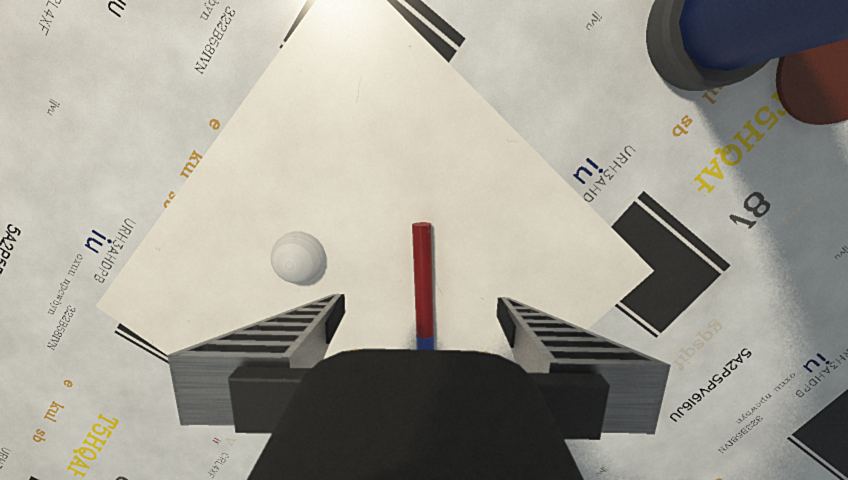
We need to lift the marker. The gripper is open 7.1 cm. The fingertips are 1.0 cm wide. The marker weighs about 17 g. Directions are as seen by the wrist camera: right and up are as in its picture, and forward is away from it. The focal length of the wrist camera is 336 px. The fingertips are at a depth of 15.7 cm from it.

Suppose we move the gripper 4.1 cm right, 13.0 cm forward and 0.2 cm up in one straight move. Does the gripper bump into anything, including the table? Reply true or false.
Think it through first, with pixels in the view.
Path of the gripper's tip: (421, 304) to (470, 273)
Height above the table: 13.4 cm to 0.7 cm
After 12.7 cm, a finger hits the marker at (422, 268).
Answer: true

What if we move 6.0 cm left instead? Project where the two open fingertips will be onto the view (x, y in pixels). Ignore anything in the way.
(217, 303) and (369, 306)

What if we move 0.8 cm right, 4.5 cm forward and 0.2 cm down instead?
(375, 293) and (493, 295)

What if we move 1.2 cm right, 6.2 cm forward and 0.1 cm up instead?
(385, 284) and (494, 286)
